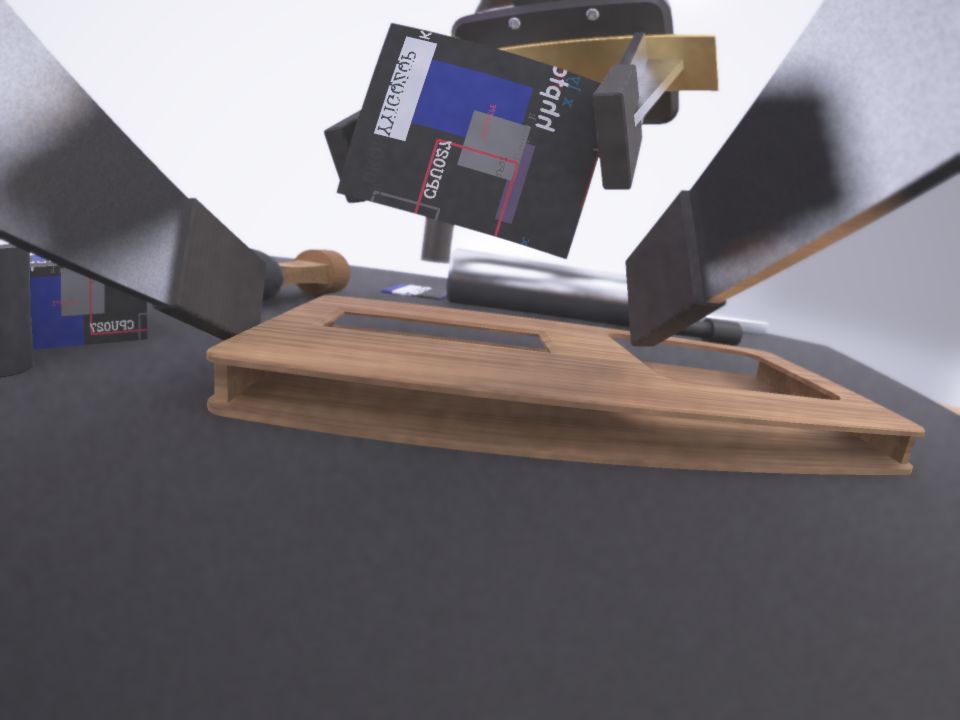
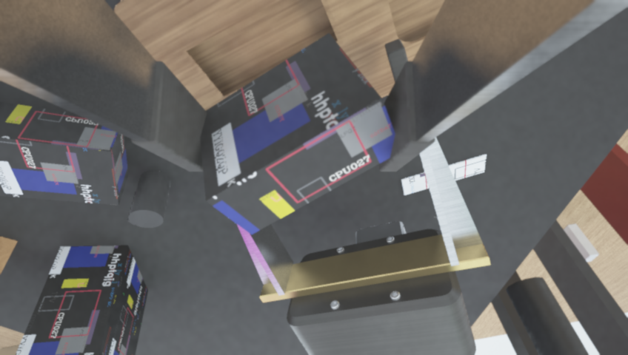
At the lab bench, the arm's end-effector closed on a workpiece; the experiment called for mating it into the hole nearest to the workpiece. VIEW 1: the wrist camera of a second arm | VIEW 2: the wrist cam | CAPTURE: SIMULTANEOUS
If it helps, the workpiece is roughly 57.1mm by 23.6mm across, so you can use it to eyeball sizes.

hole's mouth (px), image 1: (438, 327)
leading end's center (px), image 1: (452, 224)
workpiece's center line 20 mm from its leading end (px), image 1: (474, 150)
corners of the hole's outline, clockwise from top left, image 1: (320, 324), (344, 309), (539, 331), (552, 351)
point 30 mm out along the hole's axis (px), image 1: (451, 219)
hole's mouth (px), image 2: (263, 46)
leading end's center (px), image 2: (277, 98)
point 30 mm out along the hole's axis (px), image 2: (266, 86)
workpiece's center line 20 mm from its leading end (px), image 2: (289, 127)
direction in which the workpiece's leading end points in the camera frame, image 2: [-0.29, -0.69, 0.67]
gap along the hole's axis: 0.0286 m
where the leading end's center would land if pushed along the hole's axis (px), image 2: (273, 60)
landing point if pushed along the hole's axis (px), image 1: (439, 333)

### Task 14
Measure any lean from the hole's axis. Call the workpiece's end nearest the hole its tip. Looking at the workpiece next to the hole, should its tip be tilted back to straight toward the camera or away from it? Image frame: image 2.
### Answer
Its tip should be tilted back toward the camera.

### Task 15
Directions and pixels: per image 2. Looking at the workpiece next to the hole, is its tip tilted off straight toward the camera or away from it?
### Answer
Its tip is tilted off away from the camera.

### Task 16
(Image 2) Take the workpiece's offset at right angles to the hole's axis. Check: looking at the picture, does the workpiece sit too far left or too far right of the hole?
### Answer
Too far right

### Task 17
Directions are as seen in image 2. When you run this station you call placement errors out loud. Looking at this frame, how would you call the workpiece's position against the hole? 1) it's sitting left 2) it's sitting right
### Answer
2

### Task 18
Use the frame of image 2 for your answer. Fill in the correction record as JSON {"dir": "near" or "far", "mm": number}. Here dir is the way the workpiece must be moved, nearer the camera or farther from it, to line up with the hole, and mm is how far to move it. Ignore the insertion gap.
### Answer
{"dir": "near", "mm": 6.6}

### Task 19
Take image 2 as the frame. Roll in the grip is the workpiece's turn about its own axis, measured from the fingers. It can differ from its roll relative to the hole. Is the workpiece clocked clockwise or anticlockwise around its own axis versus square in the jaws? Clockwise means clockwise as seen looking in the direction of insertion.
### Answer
anticlockwise

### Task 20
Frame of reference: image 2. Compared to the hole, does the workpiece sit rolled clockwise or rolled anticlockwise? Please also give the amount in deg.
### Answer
anticlockwise, 1°

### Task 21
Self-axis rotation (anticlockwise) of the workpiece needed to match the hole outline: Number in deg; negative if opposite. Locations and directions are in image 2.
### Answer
-1
